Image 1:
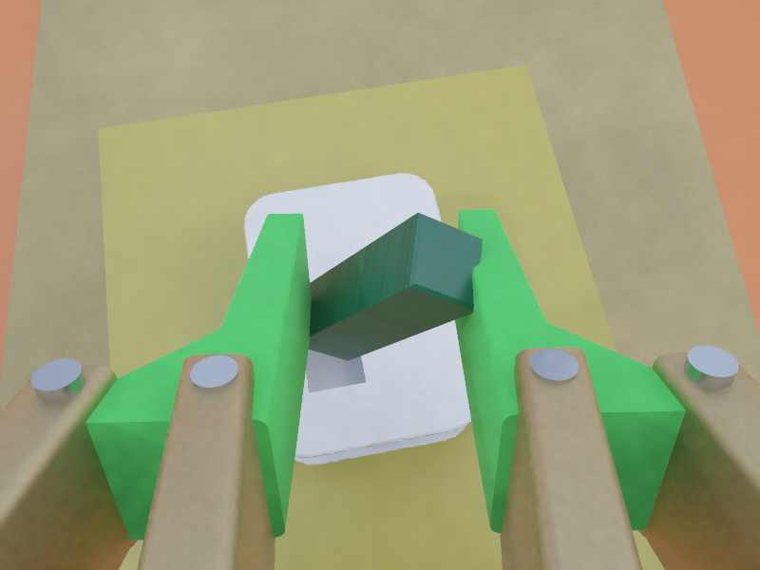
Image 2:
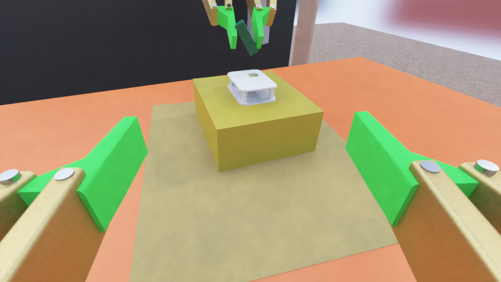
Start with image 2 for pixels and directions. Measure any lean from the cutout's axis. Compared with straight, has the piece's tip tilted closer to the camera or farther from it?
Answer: Farther from the camera.
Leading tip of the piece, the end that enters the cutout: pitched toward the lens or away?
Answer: Away
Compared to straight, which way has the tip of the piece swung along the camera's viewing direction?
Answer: Away from the camera
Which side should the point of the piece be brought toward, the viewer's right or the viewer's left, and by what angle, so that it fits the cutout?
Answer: The viewer's left, 30°
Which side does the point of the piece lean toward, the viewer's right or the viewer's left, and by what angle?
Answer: The viewer's right, 30°
